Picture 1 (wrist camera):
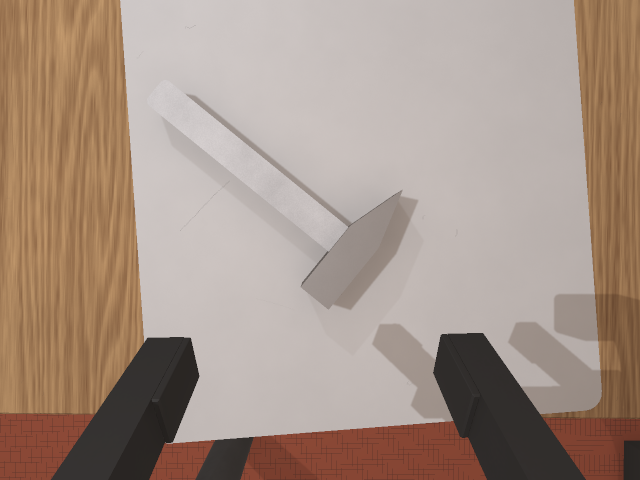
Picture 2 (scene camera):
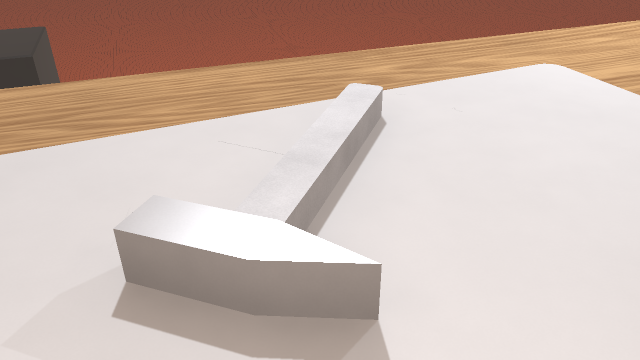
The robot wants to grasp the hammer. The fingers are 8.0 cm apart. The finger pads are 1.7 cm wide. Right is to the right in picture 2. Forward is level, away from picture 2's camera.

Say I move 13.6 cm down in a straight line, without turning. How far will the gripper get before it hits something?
About 13.1 cm
